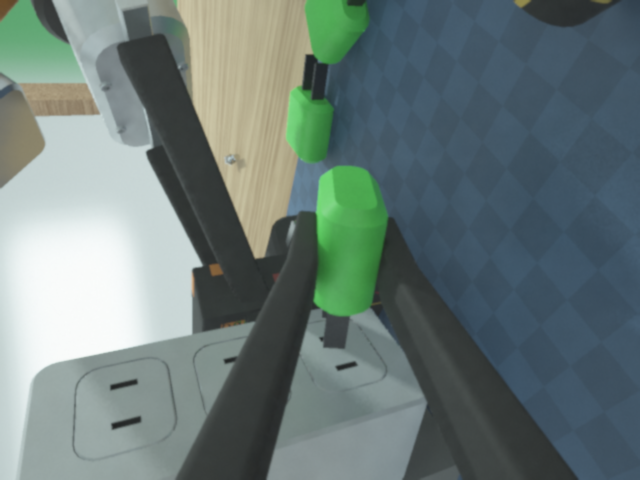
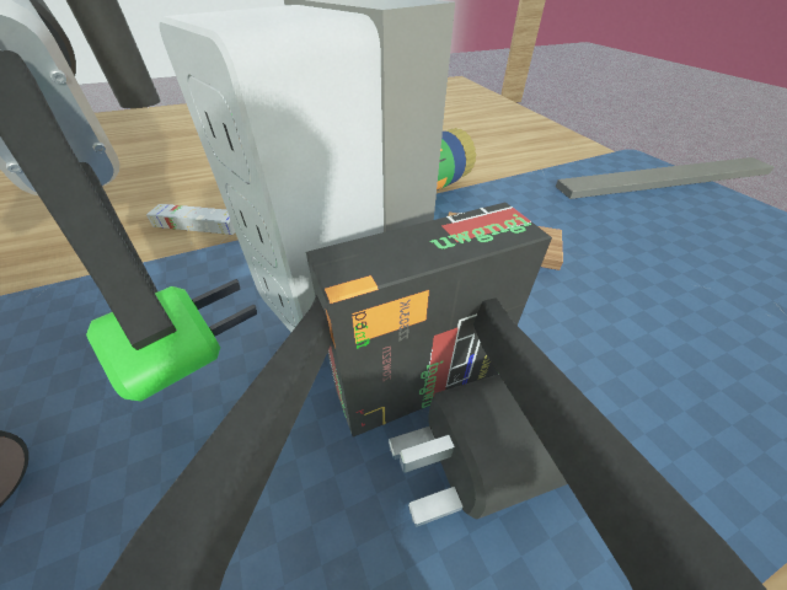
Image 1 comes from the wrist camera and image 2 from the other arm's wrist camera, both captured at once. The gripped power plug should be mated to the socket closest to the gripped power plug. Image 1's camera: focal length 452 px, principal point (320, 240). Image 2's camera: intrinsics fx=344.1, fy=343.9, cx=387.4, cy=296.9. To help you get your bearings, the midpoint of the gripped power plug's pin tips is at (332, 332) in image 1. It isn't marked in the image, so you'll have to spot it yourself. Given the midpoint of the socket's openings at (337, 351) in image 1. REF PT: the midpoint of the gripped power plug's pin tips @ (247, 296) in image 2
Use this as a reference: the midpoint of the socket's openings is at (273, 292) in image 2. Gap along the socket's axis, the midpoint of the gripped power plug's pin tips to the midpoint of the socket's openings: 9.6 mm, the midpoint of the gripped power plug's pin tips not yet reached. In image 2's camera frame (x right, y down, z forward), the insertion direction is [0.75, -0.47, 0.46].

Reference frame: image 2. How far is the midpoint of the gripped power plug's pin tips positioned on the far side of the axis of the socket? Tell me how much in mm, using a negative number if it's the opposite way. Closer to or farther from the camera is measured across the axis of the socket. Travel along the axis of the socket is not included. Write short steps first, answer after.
Image 2: tip at (247, 296), socket at (273, 292)
Image 1: tip at (332, 332), socket at (337, 351)
Let g be the gap along the axis, d the offset away from image 2's camera, and s the offset downward in image 2
s ≈ -3.0 mm
In image 2 it looks 9.0 mm out along the axis: 0.98 g + 0.21 d = 9.0
In image 1 it looks -2.4 mm across the axis (right is positive): 0.95 d + 0.3 s = -2.4
Solving: g = 9.5 mm, d = -1.6 mm
Answer: -1.6

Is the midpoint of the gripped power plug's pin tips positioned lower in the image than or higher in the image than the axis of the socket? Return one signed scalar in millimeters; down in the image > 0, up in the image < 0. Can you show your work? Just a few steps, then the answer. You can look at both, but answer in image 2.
Tip at (247, 296), socket at (273, 292)
Gap along the axis ≈ 9.6 mm
Pushed straight in, it lands at (270, 285)
Its miss has a component of 7.6 px up in the image
Scale that way ≈ 2.56 px/mm
Offset = 7.6 / 2.56 = 3.0 mm
Answer: -3.0

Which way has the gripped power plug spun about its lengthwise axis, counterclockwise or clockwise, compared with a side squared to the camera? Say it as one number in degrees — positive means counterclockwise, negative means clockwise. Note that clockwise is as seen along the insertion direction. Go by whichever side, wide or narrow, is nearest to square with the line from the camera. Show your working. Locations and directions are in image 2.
Across its tip, its midline runs from (238, 282) to (257, 310)
Square to the camera, that would run from (237, 279) to (256, 312)
So it's rolled about 27° counterclockwise
Answer: +27

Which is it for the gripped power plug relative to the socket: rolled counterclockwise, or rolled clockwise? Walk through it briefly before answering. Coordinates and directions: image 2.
Across its tip, its midline runs from (238, 282) to (257, 310)
Matched to the socket, that would run from (239, 286) to (255, 306)
So it's rolled about 22° clockwise
Answer: clockwise
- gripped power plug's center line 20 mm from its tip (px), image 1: (340, 277)
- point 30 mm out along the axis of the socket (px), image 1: (349, 272)
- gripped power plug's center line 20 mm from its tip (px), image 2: (194, 322)
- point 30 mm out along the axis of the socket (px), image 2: (197, 330)
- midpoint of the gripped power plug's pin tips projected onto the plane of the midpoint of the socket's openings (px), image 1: (329, 355)

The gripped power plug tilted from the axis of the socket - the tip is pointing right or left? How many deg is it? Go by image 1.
0 deg

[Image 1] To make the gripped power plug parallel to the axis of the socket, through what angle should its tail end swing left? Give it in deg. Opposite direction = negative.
0
